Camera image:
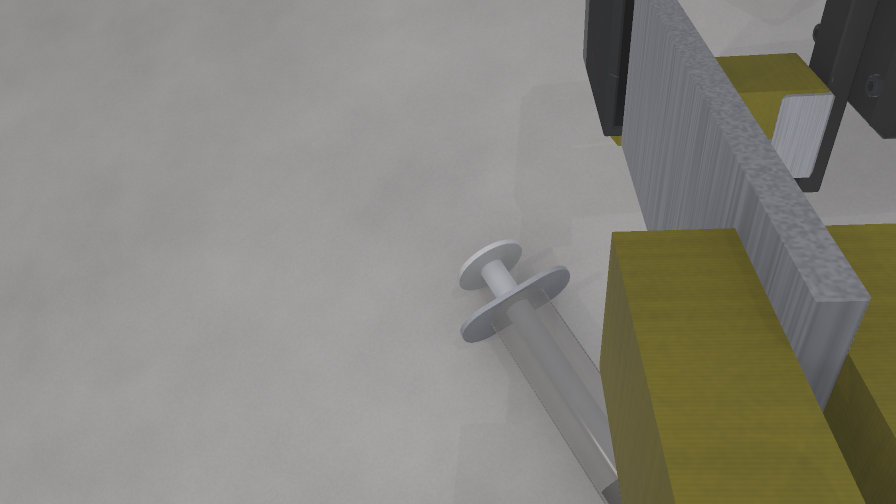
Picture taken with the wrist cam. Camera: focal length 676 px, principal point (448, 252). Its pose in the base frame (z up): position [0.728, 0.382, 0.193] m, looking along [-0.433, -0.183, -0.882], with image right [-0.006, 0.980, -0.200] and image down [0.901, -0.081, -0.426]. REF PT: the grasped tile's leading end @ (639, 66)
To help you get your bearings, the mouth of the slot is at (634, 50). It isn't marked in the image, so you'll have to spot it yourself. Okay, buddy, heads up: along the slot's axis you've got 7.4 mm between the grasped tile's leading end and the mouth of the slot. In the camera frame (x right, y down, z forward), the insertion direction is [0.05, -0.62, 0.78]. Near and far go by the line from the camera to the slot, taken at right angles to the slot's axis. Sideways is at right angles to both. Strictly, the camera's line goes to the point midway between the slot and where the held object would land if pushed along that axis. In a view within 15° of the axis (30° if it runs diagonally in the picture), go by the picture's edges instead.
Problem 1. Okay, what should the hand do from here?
It's lined up and straight, so slide it straight in.

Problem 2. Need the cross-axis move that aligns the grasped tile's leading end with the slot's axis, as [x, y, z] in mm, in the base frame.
[-0.1, 0.1, 0.2]

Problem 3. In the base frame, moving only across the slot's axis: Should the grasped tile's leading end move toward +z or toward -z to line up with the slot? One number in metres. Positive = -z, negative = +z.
0.000

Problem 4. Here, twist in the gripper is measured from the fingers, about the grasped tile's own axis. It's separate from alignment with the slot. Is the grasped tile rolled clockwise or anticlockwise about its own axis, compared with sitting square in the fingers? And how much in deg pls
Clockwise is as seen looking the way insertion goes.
0 degrees

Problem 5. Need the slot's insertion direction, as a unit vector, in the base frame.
[-0.90, -0.04, -0.43]

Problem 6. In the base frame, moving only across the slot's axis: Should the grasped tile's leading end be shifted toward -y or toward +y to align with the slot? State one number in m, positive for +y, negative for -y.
0.000

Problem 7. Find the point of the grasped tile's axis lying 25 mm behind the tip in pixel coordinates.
(664, 126)

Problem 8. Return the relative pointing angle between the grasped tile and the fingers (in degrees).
0

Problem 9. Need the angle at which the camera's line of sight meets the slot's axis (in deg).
25

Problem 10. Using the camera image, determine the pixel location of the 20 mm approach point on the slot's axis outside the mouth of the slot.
(652, 93)

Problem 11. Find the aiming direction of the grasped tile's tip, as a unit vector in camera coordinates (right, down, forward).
[0.05, -0.62, 0.78]

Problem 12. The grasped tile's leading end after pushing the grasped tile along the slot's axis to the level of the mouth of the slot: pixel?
(633, 51)
